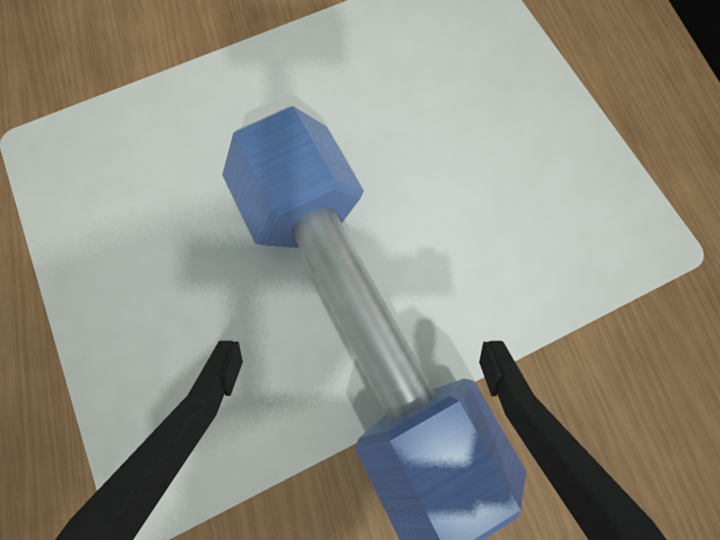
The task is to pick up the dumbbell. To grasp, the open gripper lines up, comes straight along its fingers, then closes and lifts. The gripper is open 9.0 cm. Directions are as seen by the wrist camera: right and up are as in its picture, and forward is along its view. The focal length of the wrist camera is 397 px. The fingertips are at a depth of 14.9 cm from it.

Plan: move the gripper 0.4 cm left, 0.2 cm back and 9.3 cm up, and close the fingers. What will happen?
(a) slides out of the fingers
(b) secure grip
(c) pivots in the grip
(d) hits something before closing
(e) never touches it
e

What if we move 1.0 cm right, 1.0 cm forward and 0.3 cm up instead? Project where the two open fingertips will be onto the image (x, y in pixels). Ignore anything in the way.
(272, 337) and (496, 338)

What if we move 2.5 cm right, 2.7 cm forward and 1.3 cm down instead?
(316, 367) and (519, 367)
